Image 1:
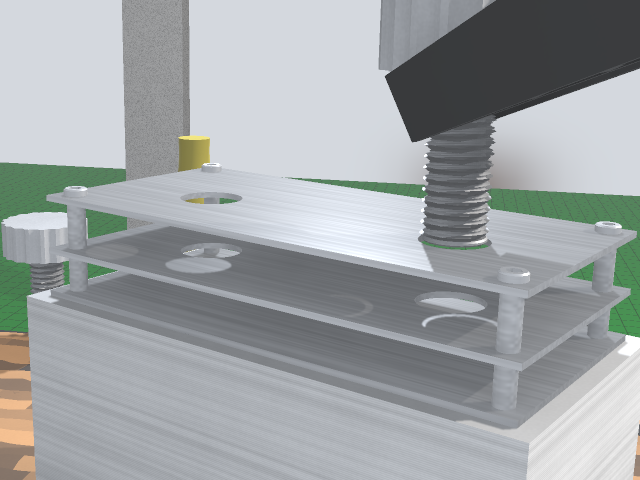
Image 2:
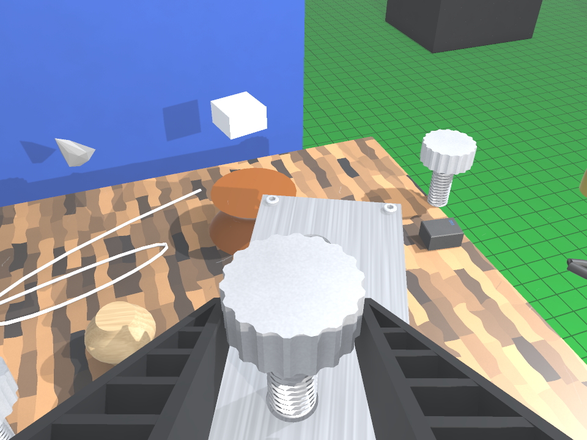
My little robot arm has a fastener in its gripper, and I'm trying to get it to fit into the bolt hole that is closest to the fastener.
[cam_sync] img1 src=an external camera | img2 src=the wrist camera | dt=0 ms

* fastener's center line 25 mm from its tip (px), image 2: (292, 349)
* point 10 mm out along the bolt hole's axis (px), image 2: (292, 380)
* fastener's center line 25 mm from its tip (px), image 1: (460, 132)
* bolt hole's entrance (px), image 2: (292, 398)
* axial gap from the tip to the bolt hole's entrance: 0 mm
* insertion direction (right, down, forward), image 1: [-0.03, 0.97, 0.24]
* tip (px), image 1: (453, 239)
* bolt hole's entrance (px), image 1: (454, 240)
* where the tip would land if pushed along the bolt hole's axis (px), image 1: (453, 240)
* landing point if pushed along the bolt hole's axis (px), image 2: (292, 397)
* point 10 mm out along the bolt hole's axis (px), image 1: (457, 198)
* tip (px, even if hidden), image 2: (292, 397)

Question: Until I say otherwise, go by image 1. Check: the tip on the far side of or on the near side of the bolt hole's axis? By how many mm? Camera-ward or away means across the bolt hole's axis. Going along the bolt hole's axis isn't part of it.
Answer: 0 mm
